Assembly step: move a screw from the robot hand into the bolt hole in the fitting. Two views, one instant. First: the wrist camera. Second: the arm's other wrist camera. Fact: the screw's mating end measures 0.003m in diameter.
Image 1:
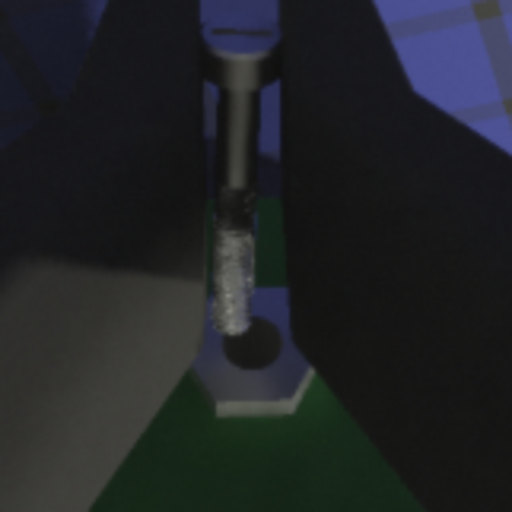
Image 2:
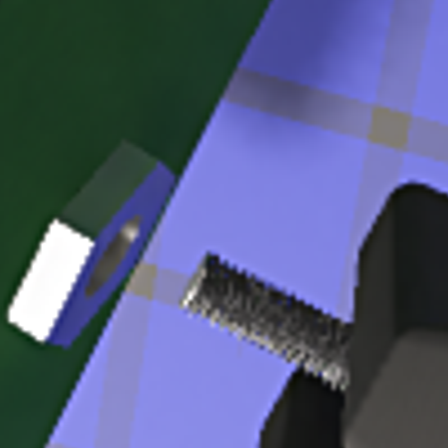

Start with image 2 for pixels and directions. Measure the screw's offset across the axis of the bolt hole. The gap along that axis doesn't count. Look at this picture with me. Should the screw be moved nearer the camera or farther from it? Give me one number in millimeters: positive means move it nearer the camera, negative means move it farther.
-1 mm
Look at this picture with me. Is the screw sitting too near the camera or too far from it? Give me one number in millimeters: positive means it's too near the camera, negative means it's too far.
+1 mm
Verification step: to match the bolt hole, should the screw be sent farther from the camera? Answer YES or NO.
YES
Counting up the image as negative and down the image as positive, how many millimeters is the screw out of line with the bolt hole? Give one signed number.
-1 mm
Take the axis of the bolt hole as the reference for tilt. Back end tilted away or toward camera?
away
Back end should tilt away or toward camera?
toward
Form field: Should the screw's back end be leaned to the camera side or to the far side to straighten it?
The back end should be leaned 15° to the camera side.
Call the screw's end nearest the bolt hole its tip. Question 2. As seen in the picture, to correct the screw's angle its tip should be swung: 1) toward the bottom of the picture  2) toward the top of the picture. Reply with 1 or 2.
2
